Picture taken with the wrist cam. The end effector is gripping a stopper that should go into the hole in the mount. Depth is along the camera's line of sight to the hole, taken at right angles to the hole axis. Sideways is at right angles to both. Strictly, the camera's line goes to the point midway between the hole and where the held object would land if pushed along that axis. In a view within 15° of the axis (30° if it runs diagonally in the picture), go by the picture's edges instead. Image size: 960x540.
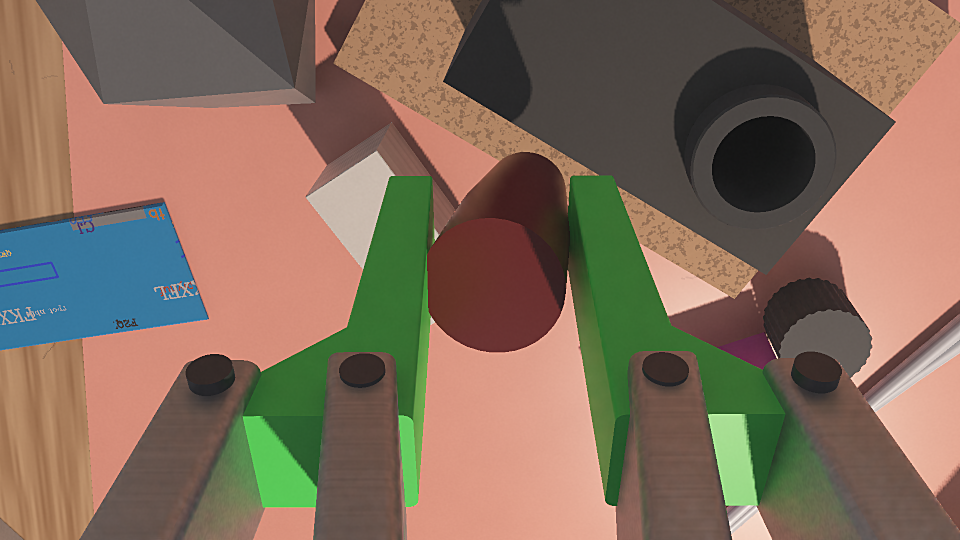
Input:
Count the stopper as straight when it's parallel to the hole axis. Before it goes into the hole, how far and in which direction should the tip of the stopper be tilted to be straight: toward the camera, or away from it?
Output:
5° toward the camera
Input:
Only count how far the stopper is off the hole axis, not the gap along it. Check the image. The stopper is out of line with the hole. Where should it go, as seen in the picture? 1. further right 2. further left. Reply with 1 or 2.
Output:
1
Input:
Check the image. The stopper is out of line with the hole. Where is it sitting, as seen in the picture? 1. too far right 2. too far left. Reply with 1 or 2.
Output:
2
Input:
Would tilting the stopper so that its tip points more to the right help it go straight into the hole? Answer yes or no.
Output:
no
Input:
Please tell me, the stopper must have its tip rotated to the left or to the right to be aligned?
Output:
To the left.
